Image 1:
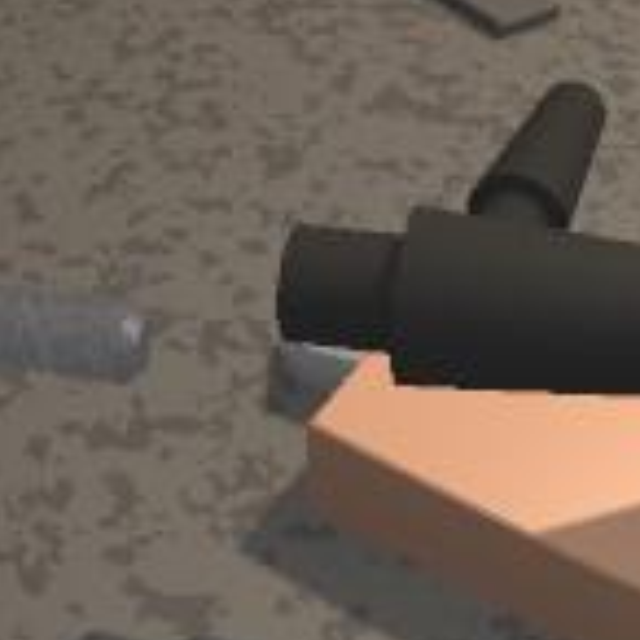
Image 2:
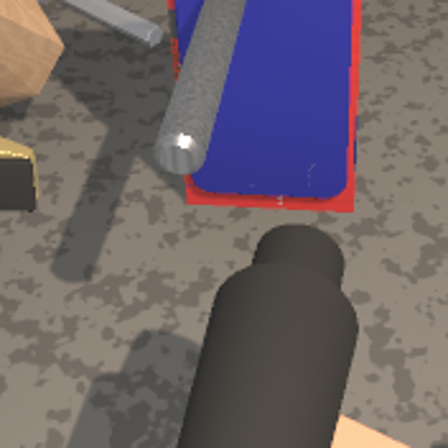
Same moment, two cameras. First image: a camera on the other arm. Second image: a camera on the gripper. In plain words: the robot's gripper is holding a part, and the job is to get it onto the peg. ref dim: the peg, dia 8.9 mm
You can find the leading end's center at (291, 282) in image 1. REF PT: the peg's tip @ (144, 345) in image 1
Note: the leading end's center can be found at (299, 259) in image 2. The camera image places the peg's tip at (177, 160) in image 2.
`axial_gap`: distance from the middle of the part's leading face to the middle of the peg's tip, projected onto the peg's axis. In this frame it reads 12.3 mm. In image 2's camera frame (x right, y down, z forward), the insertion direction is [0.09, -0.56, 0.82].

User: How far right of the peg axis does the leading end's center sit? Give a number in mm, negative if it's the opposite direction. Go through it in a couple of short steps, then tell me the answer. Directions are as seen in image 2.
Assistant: Leading end at (299, 259), peg at (177, 160)
Gap along the axis ≈ 12.3 mm
Pushed straight on, it lands at (305, 208)
Its miss has a component of 135.0 px right
Scale that way ≈ 5.82 px/mm
Offset = 135.0 / 5.82 = 23.2 mm
=> 23.2
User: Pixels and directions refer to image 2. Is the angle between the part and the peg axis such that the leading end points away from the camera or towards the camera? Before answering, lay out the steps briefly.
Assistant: If it were straight, the part would be seen about 45° from end-on
It's seen about 40° from end-on
Its tail end leans 45 - 40 = 5° towards the camera, so its leading end points away from the camera
=> Away
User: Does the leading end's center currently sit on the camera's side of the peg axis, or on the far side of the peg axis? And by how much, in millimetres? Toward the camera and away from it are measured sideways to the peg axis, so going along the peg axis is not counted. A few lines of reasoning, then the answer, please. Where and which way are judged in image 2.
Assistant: Image 2: leading end at (299, 259), peg at (177, 160)
Image 1: leading end at (291, 282), peg at (144, 345)
Let g be the gap along the axis, d the offset away from image 2's camera, and s the offset to the right in image 2
s ≈ 23.2 mm
In image 2 it looks 9.7 mm out along the axis: 0.65 g + 0.75 d - 0.09 s = 9.7
In image 1 it looks 16.9 mm out along the axis: 0.97 g + 0.14 d + 0.19 s = 16.9
Solving: g = 12.1 mm, d = 5.2 mm
=> Far side, 5.2 mm
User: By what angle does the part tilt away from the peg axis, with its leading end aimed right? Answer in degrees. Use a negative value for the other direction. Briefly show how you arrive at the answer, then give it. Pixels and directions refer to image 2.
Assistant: Leading end at (299, 259)
30 mm back along its center line: (264, 404)
If it were straight, that would be at (282, 421)
The difference has a component of 22.0 px left
At about 7.46 px/mm, that's 22.0 / 7.46 = 2.9 mm
Its tail end leans asin(2.9 / 30) = 6° that way, so its leading end points right
=> 6
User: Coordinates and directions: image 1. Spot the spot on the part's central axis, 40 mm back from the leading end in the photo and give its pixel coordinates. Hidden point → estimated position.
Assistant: (617, 318)
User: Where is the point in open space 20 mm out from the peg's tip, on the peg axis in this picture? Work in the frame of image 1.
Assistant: (333, 371)
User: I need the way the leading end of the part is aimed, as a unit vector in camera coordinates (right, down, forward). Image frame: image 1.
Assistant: [-0.98, -0.10, 0.19]
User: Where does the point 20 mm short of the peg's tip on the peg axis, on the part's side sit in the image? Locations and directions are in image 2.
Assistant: (152, 243)
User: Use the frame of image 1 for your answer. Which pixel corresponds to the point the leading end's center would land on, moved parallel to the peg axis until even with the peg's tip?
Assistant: (195, 270)
